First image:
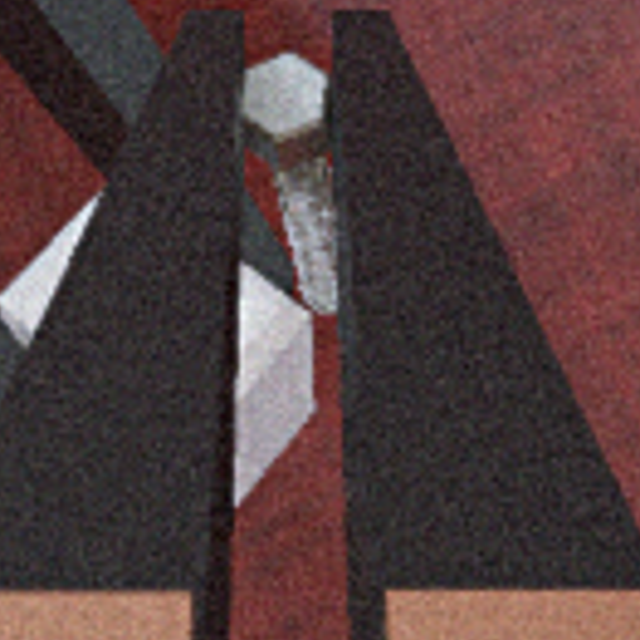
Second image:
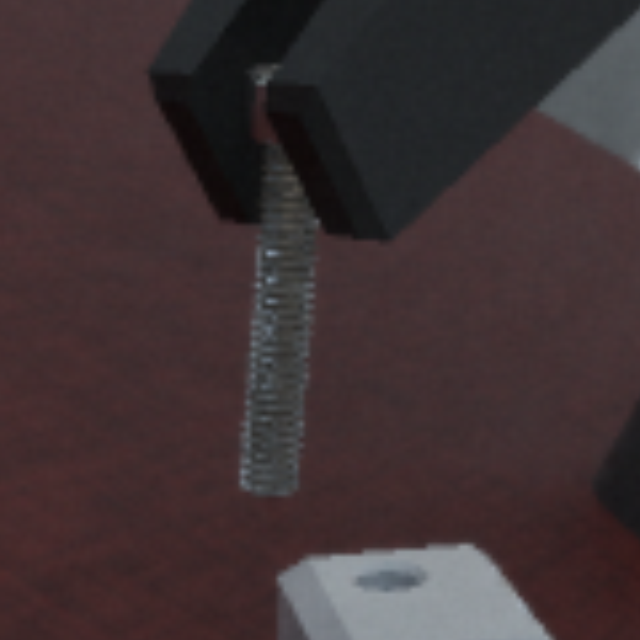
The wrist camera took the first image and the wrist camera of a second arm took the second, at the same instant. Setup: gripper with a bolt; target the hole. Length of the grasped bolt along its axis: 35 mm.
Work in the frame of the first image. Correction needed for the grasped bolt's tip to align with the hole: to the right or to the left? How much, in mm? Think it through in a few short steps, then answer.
Tip at [328, 291], hole at [199, 315]
Gap along the axis ≈ 4.9 mm
Pushed straight in, it lands at [329, 315]
Its miss has a component of 129.9 px to the right
Scale that way ≈ 10.26 px/mm
Offset = 129.9 / 10.26 = 12.7 mm
So: left, 12.7 mm
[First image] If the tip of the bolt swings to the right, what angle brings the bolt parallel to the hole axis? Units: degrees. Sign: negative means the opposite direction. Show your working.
Tip at [328, 291]
30 mm back along its center line: [290, 126]
If it were straight, that would be at [325, 119]
The difference has a component of 35.0 px to the left
At about 11.54 px/mm, that's 35.0 / 11.54 = 3.0 mm
Its rear end leans asin(3.0 / 30) = 6° that way, so its tip points to the right
So: -6
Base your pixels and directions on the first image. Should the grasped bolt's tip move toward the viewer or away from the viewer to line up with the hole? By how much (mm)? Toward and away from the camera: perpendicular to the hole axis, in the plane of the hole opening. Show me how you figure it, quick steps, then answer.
The first image: tip at [328, 291], hole at [199, 315]
The second image: tip at [268, 487], hole at [387, 575]
Let g be the gap along the axis, d the offset away from the first image's camera, and s the offset to the right in the first image
s ≈ 12.7 mm
In the first image it looks 0.6 mm out along the axis: 0.46 g + 0.89 d - 0.05 s = 0.6
In the second image it looks 7.4 mm out along the axis: 0.94 g - 0.29 d + 0.2 s = 7.4
Solving: g = 4.8 mm, d = -1.1 mm
So: away, 1.1 mm
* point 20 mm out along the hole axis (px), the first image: [187, 208]
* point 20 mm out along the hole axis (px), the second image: [385, 335]
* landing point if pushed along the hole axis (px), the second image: [269, 543]
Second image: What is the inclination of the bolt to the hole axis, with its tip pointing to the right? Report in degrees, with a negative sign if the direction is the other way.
-5
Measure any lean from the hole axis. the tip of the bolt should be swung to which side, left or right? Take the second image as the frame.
right
